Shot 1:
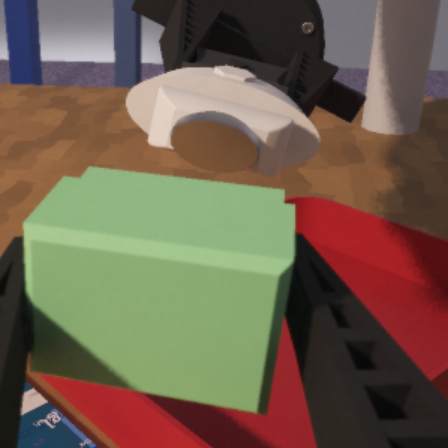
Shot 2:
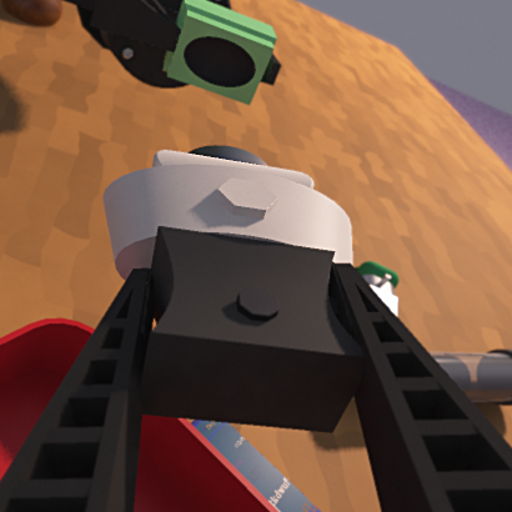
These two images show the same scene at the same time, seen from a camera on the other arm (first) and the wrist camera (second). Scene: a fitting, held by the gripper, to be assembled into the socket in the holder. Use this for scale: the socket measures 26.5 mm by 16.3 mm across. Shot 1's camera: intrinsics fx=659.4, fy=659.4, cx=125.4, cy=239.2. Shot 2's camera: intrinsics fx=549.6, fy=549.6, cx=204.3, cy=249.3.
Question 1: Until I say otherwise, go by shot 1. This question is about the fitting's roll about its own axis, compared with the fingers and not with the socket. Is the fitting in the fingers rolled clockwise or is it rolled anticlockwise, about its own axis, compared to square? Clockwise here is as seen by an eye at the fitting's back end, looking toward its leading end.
Clockwise

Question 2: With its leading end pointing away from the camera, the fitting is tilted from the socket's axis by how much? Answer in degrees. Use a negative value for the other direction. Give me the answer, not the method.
-1

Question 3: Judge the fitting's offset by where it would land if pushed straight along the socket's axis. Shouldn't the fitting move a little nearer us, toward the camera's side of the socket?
Yes

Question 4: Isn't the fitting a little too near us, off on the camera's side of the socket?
No

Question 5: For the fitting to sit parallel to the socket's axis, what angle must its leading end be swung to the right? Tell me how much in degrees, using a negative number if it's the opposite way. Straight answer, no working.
-1

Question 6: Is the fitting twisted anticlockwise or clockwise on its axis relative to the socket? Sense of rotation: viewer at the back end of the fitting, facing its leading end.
Anticlockwise

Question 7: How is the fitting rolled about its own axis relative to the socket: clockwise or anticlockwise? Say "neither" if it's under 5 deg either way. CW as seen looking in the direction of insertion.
Anticlockwise
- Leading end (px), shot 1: (213, 147)
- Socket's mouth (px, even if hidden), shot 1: (179, 237)
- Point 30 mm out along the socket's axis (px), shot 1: (202, 174)
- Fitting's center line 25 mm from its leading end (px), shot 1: (222, 120)
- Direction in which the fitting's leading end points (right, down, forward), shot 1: [-0.22, 0.44, -0.87]
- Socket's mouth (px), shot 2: (219, 62)
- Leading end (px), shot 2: (224, 169)
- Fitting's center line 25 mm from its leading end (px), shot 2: (231, 223)
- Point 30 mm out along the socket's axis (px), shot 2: (223, 93)
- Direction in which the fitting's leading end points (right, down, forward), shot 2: [-0.03, -0.60, 0.80]
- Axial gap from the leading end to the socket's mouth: 66.9 mm
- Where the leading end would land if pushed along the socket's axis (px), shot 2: (217, 81)
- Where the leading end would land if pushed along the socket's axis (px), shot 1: (168, 269)

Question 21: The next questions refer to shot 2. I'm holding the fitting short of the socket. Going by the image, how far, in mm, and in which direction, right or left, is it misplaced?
1.6 mm, left

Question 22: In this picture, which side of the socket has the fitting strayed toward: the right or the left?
It has strayed toward the left.
